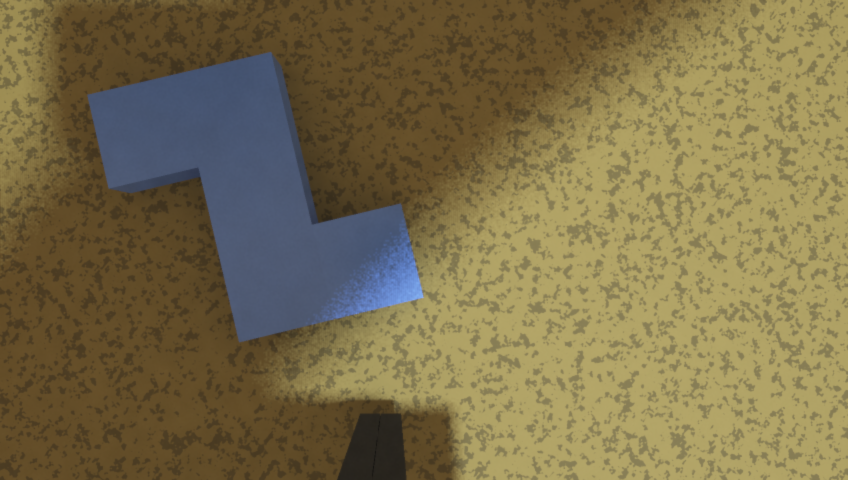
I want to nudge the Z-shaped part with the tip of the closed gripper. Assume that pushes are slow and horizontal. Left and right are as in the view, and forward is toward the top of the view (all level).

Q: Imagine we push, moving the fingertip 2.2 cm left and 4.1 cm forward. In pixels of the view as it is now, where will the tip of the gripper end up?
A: (302, 277)

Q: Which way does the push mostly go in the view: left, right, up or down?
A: up

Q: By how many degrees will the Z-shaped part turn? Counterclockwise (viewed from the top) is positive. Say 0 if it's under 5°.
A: 0

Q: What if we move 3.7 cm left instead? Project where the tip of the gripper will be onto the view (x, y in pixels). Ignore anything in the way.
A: (249, 424)
